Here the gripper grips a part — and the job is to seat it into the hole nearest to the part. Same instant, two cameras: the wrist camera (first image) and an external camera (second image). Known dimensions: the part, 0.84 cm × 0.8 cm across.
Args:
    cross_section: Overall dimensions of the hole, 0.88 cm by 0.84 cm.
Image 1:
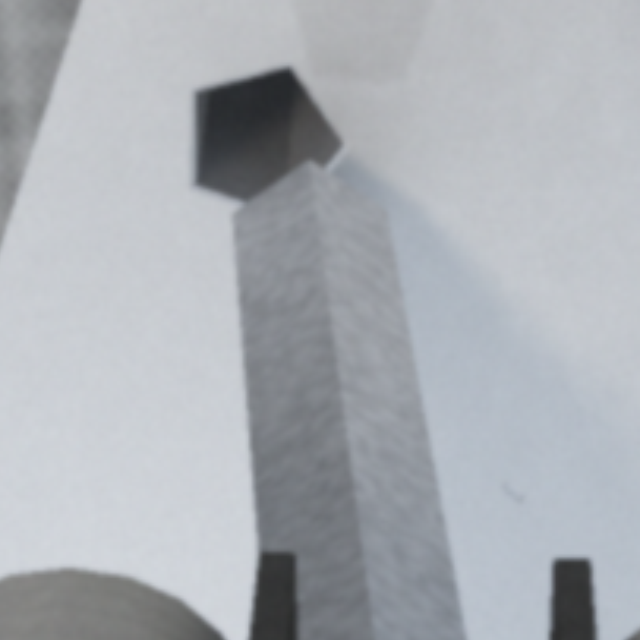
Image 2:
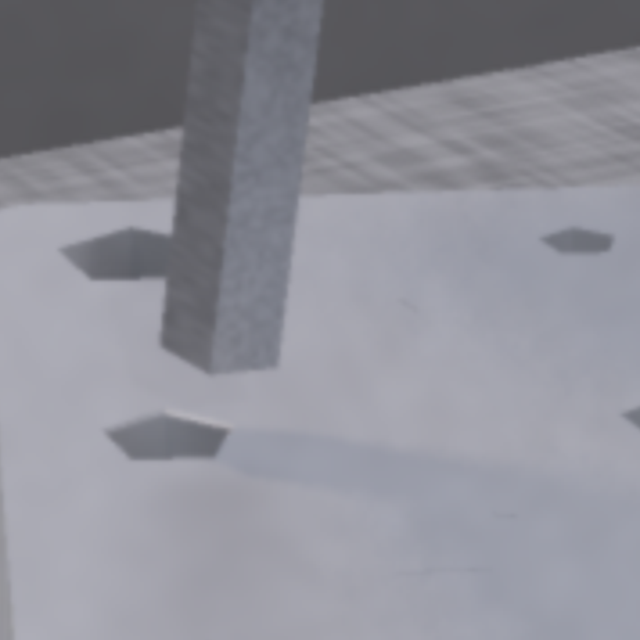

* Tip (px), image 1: (309, 234)
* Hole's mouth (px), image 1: (261, 143)
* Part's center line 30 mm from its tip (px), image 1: (346, 523)
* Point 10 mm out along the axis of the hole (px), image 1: (256, 202)
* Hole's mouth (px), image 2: (169, 436)
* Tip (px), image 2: (222, 349)
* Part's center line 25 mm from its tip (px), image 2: (261, 12)
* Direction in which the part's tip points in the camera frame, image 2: [-0.11, 0.94, 0.33]
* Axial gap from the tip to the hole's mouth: 7 mm
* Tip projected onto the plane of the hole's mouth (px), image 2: (222, 444)
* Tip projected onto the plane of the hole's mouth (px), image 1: (311, 191)
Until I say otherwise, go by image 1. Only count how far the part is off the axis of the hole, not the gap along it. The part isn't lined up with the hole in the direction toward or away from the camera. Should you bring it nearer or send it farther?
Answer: Nearer
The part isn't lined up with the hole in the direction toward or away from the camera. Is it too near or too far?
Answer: Too far
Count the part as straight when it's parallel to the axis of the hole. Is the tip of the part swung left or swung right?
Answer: It's swung left.
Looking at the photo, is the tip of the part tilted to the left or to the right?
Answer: To the left.
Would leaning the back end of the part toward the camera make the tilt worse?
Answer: No
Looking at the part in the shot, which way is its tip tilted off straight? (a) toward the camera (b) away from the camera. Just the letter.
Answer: a
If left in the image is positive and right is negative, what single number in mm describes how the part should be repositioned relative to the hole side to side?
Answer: +3 mm
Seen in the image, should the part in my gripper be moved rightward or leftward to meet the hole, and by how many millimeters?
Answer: Leftward, 3 mm
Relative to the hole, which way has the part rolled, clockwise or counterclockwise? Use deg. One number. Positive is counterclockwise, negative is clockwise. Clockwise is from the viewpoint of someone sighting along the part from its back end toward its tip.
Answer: 20.0
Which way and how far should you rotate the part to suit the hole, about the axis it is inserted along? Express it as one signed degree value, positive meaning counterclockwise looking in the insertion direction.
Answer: -20.0°
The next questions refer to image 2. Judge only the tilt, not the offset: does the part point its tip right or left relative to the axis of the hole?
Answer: Left
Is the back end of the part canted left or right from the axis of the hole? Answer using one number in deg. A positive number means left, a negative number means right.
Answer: -6.0
